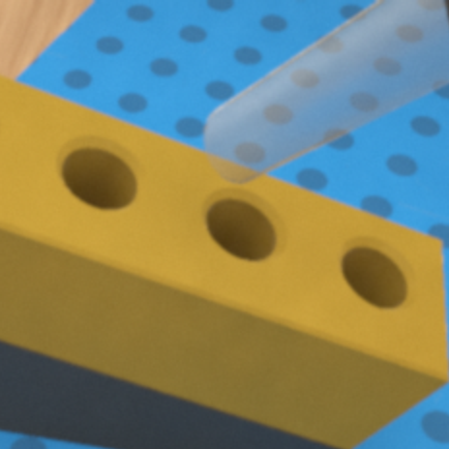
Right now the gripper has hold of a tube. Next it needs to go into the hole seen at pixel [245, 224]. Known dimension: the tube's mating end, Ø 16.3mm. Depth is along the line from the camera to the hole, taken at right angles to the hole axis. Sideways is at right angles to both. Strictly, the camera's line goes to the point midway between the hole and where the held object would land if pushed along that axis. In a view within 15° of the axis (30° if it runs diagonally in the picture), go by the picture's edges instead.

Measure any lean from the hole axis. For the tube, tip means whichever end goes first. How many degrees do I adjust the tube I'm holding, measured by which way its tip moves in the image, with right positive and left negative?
20.4°
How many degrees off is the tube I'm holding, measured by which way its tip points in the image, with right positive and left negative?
-20.4°
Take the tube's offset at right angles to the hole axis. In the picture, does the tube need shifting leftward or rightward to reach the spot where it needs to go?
It needs shifting rightward.
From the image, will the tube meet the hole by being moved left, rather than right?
No
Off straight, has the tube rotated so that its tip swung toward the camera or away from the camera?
Away from the camera
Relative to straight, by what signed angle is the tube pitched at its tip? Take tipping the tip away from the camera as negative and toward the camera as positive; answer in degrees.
-15.8°
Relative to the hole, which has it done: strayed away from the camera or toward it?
away
